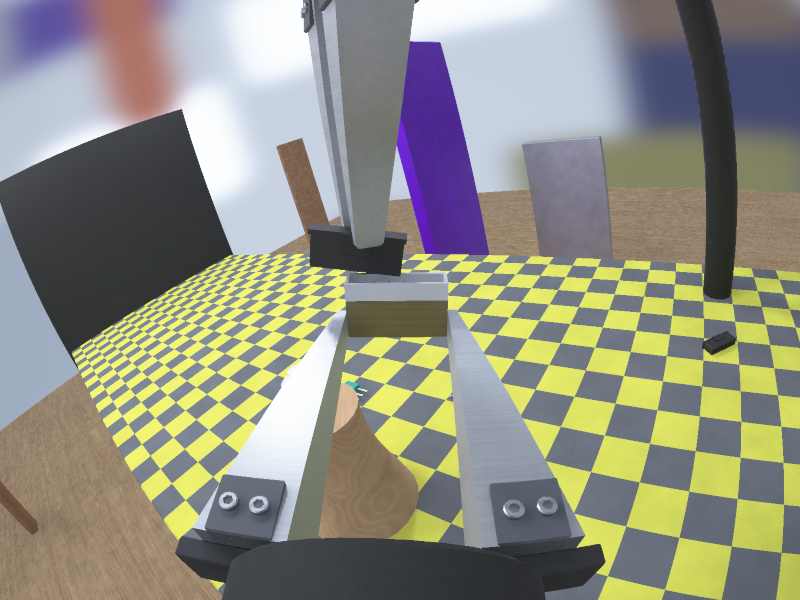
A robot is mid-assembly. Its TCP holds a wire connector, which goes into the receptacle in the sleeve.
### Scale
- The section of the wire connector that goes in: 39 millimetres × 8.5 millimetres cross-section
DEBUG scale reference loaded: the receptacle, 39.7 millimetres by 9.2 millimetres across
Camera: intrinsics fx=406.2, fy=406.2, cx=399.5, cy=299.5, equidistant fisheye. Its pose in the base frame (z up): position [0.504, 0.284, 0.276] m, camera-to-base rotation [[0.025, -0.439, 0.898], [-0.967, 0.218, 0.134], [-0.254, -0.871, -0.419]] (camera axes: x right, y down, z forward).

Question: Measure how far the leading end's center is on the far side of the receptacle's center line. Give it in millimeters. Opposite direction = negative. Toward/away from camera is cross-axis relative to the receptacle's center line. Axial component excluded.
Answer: 7
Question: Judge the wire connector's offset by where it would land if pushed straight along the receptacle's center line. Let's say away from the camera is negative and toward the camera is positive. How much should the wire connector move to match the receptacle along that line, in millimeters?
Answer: +7 mm
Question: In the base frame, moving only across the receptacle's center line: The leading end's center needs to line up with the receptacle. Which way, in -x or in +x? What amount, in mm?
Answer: -x, 5 mm
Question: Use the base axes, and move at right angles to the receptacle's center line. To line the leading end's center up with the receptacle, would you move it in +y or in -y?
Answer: -y
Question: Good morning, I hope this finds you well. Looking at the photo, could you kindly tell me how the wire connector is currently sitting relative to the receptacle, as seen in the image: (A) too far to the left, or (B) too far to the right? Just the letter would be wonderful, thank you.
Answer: A
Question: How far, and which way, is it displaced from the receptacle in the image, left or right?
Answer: 17 mm left
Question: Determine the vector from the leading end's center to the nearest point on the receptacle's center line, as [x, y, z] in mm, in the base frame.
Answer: [-5.2, -17.1, -4.1]
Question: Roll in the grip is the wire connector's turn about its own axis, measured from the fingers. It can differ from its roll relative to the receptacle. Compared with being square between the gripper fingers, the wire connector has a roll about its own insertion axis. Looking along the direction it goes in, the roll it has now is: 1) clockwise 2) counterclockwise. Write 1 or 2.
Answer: 1
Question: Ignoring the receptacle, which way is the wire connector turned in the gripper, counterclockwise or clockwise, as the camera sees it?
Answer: It's turned clockwise in the gripper.
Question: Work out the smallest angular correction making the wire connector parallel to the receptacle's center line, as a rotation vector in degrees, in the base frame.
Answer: [-8, 0, 0]
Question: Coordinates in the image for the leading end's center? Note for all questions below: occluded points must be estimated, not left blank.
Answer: [355, 267]
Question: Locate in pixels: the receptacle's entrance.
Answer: [396, 278]
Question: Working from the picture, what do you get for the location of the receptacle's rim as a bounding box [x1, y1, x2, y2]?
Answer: [347, 273, 444, 283]
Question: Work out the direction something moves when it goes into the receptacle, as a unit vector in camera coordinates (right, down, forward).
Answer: [0.02, 0.90, 0.44]
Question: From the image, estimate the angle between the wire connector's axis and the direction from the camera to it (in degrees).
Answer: 67.9 deg
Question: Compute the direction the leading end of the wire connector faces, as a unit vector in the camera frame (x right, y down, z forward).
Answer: [-0.11, 0.89, 0.44]
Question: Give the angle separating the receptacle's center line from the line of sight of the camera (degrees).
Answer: 67.1 deg
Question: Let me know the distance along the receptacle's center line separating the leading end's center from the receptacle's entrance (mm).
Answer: 3 mm
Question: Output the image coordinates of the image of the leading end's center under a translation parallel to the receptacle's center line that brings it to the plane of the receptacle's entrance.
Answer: [355, 273]
